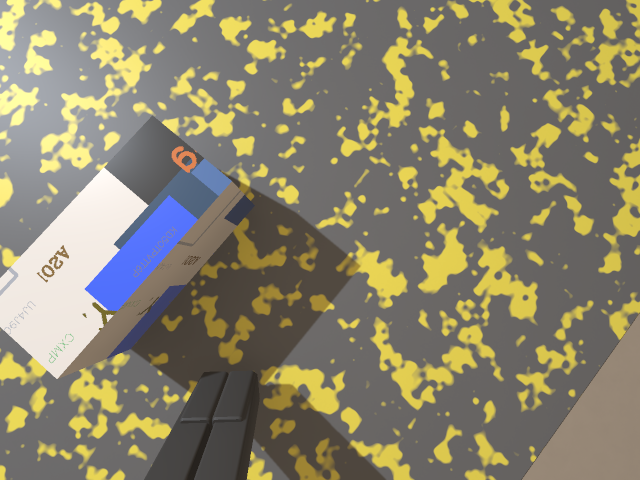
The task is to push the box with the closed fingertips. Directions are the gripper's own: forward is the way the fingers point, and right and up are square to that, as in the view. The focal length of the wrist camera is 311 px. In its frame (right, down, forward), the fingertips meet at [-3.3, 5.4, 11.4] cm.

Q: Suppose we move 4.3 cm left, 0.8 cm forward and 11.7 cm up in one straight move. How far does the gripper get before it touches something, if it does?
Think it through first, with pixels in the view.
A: Path of the gripper's tip: [231, 387] to [44, 30]
Height above the table: 0.8 cm to 4.5 cm
After 3.4 cm, a finger hits the box at [157, 289].
Answer: About 3.4 cm

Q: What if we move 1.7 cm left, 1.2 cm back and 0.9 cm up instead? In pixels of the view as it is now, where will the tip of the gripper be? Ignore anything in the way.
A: [163, 395]

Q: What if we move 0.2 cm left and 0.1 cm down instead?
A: [224, 389]
